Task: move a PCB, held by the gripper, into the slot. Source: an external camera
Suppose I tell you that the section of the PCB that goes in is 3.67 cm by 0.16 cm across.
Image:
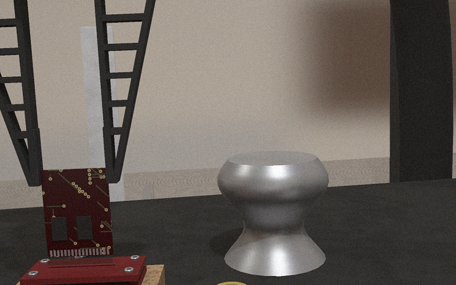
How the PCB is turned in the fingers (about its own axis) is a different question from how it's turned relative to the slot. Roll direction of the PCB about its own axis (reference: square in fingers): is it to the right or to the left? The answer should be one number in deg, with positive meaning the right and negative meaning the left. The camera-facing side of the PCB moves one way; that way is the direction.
0
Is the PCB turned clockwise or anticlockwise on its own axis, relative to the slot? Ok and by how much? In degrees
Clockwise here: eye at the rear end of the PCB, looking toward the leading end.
0°
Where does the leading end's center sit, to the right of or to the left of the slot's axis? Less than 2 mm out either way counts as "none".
none
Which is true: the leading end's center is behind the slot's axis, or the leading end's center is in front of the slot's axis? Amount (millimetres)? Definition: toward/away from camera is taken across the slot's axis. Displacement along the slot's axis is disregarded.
0.0 mm
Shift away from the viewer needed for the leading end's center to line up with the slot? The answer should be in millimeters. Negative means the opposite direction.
0.0
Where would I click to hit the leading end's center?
(80, 255)
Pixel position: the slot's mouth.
(81, 265)
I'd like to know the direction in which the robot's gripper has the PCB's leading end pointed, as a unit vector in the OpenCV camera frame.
[0.04, 0.99, 0.14]
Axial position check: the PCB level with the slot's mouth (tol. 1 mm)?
no
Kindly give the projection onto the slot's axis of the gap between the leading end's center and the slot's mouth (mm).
6.0
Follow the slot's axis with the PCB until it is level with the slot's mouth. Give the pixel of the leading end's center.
(81, 265)
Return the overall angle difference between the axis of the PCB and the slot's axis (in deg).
0
